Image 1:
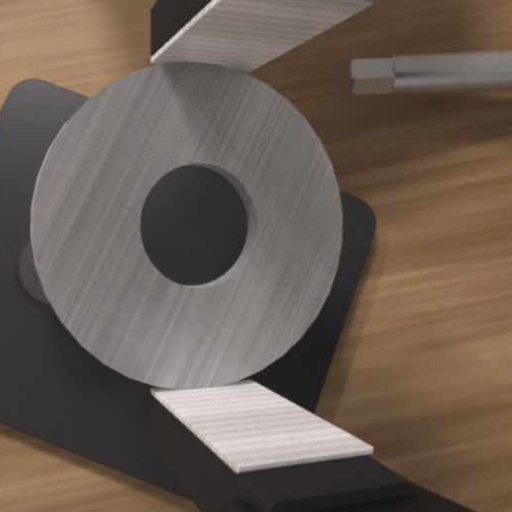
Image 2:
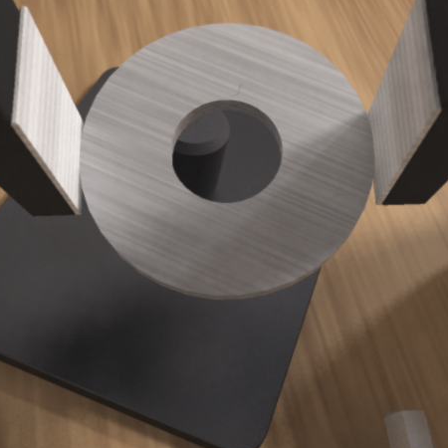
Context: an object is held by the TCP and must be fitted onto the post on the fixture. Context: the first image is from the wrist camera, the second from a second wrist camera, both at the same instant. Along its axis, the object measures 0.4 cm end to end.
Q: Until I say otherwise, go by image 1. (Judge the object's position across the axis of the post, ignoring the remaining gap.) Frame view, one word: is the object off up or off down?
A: up
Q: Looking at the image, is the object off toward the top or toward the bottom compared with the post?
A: It's off toward the top of the image.
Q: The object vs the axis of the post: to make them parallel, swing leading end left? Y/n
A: No
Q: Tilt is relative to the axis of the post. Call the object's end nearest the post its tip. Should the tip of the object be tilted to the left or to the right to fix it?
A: The tip should be tilted to the right.
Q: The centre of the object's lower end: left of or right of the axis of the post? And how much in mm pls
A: 27.0 mm right
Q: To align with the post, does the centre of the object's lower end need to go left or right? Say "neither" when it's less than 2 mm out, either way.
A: Left
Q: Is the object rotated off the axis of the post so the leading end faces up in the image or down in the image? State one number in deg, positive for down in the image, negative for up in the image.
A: -10
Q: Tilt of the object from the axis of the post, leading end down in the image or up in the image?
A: Up
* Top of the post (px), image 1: (57, 265)
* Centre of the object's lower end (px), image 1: (192, 225)
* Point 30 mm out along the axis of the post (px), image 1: (20, 241)
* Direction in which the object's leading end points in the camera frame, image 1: [-0.33, 0.00, 0.94]
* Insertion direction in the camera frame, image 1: [-0.02, 0.19, 0.98]
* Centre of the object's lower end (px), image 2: (226, 159)
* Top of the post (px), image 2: (191, 119)
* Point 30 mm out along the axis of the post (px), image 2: (209, 14)
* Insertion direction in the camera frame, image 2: [-0.16, 0.58, 0.80]
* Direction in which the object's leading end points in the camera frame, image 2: [0.02, 0.30, 0.95]
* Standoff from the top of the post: 16.8 mm
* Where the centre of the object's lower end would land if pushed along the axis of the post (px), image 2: (213, 210)
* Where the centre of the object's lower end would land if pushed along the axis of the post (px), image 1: (191, 240)
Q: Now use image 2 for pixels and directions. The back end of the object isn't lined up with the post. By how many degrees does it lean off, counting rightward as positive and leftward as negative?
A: -7°
